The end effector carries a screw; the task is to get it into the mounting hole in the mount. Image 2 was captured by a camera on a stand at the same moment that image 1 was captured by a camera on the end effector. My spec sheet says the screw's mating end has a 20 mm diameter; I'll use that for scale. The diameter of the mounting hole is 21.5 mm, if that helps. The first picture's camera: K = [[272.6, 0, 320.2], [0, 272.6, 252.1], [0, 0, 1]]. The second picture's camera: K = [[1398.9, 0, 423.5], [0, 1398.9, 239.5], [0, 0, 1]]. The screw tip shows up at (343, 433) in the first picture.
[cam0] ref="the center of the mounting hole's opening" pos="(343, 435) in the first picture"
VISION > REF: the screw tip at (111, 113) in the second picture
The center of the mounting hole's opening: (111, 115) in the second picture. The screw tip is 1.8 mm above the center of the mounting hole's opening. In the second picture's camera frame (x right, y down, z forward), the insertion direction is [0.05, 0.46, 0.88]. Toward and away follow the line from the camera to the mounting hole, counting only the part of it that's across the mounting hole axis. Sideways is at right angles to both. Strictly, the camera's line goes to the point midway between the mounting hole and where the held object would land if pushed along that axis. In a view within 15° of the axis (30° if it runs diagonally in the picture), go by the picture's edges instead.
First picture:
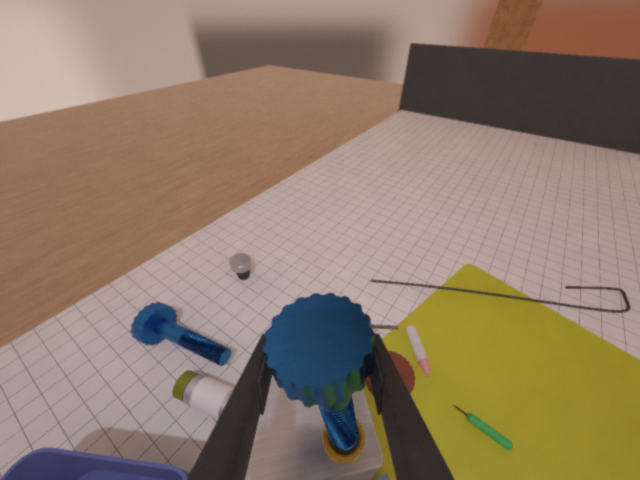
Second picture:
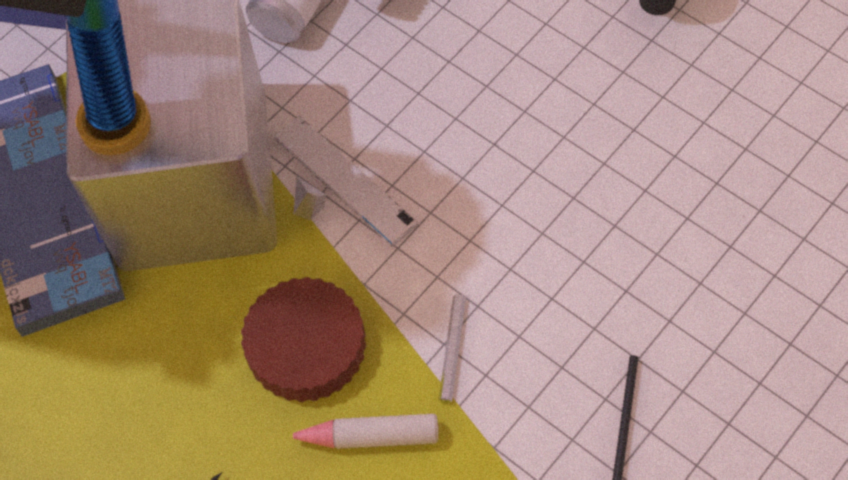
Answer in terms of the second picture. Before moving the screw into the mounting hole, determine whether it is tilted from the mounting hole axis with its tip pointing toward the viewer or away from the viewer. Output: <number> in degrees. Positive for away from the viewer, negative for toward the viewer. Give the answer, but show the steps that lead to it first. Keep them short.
Tip at (111, 113)
50 mm back along its center line: (94, 23)
If it were straight, that would be at (76, 38)
The difference has a component of 8.5 px away from the viewer
At about 2.16 px/mm, that's 8.5 / 2.16 = 3.9 mm
Its tail end leans asin(3.9 / 50) = 4° that way, so its tip points toward the viewer
So: -4
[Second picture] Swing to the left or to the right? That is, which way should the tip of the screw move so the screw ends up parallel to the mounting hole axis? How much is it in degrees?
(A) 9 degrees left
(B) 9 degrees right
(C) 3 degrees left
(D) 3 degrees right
B
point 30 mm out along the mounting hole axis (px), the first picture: (346, 421)
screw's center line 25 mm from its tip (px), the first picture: (339, 418)
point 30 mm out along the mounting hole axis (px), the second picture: (91, 72)
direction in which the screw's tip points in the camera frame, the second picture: [-0.06, 0.59, 0.81]
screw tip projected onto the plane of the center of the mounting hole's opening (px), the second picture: (112, 115)
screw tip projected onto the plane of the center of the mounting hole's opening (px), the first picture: (343, 434)
